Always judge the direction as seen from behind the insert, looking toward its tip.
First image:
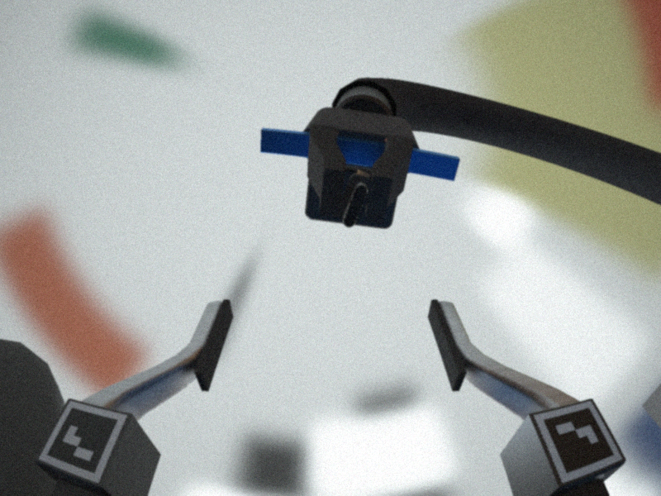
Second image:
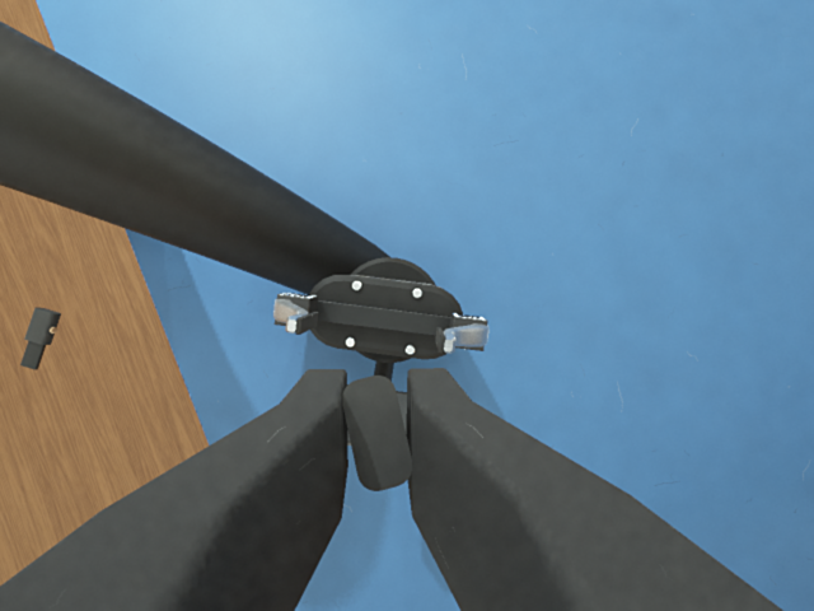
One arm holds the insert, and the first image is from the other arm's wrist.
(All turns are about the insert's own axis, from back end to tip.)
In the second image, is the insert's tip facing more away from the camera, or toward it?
away

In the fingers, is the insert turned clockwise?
no
